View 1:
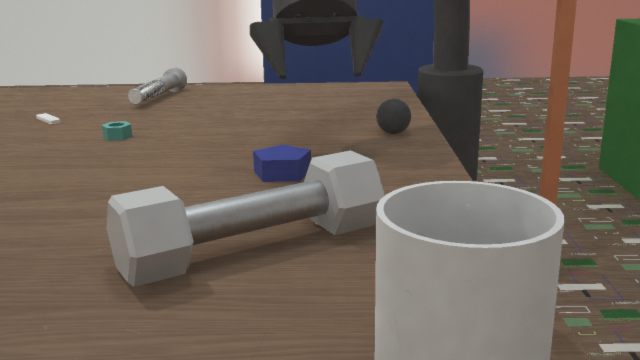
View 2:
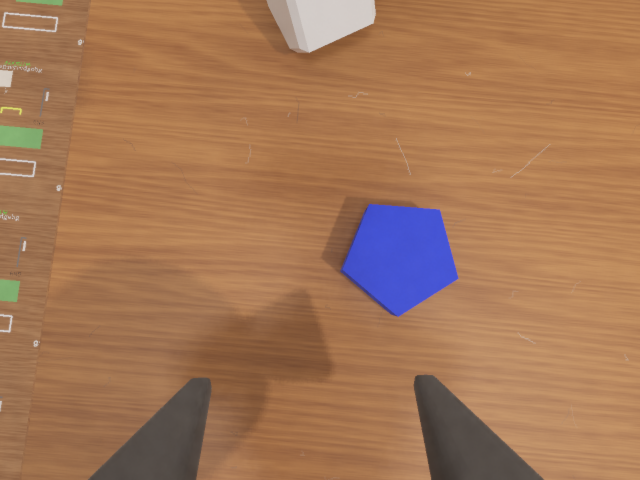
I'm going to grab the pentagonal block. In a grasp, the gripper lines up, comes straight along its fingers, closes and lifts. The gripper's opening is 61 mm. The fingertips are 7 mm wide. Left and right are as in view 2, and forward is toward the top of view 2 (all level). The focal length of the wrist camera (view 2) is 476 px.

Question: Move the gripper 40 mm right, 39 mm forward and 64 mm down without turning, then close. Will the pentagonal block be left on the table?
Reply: No
